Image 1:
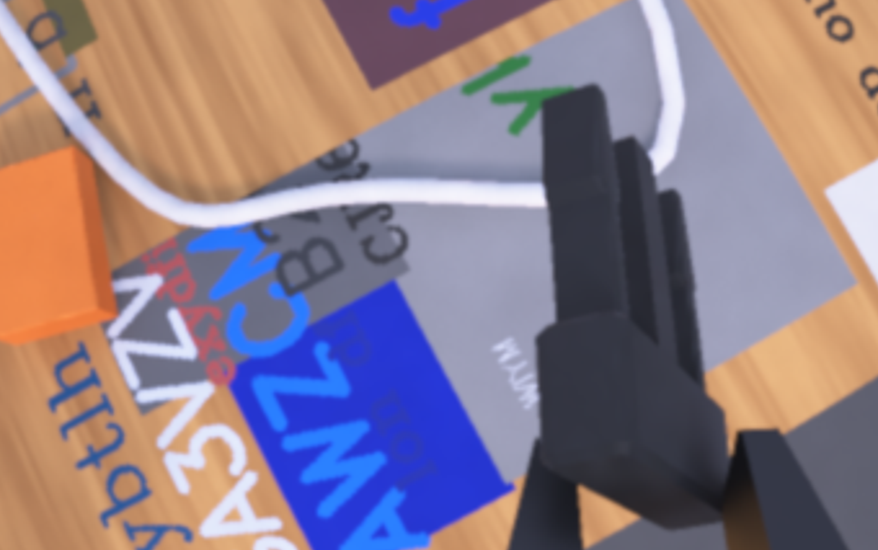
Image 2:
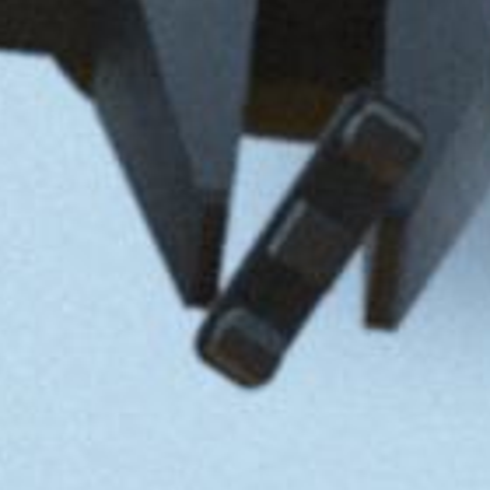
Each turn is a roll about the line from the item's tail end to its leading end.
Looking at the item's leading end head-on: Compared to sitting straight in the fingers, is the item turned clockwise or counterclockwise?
Clockwise
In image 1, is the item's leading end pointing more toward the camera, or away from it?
Away
